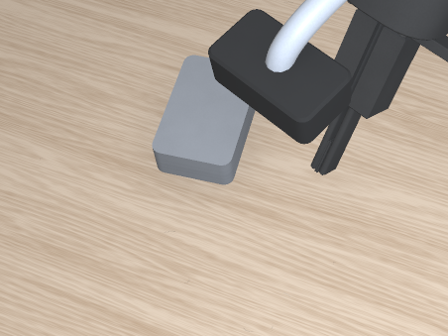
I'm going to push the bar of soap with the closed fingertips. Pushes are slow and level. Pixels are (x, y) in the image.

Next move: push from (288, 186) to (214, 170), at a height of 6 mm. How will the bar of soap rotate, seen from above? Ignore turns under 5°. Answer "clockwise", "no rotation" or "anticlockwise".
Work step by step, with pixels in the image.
In the image, it goes mostly left.
The center of mass is at (208, 118). Projected to the push's height, it's at (209, 123).
The push's line passes below the center of mass.
Pushing left, below the center of mass, turns it clockwise.
Answer: clockwise
